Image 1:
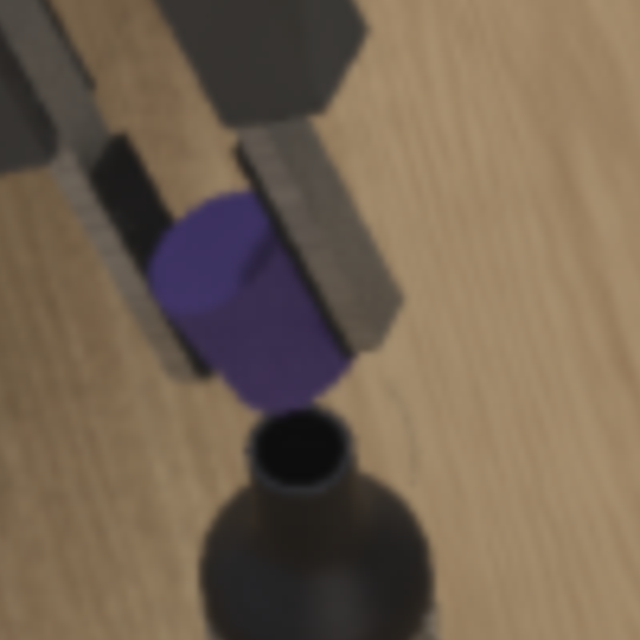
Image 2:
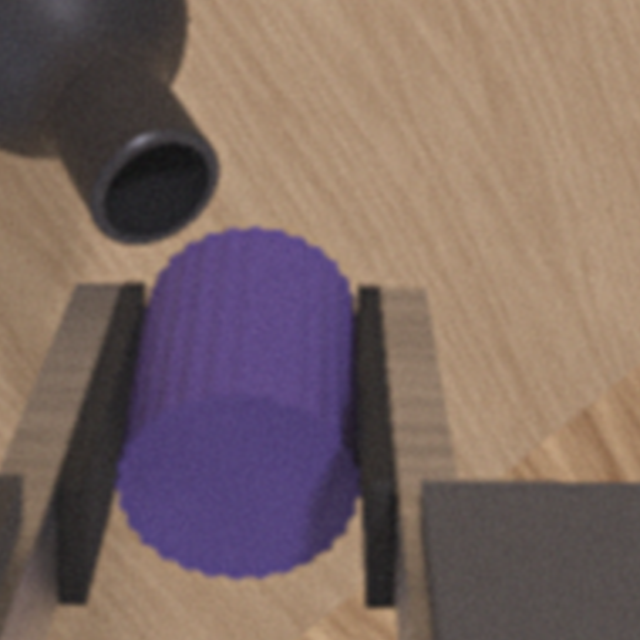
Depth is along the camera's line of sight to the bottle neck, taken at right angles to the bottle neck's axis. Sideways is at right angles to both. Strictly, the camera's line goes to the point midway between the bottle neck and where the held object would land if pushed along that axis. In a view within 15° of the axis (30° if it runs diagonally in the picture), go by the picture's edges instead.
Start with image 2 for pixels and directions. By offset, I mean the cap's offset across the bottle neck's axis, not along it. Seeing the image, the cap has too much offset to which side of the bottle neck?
The right

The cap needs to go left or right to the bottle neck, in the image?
Left

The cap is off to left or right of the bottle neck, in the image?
Right

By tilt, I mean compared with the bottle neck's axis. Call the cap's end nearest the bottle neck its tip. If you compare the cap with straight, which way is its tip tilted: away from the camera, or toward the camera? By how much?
Away from the camera, 16 degrees

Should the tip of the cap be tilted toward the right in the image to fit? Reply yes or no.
no
